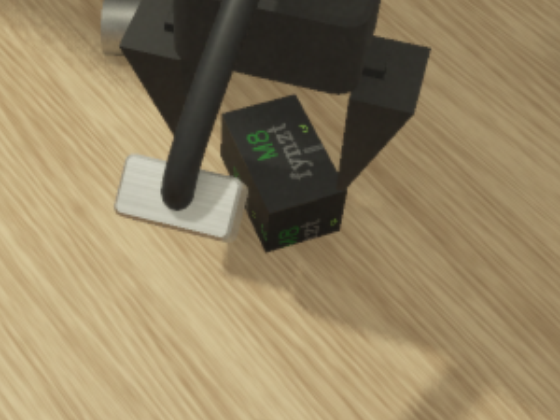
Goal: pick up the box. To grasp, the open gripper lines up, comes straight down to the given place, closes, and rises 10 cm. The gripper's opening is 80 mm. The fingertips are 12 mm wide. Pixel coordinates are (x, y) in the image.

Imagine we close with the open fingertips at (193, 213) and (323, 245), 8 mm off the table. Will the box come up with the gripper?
No.
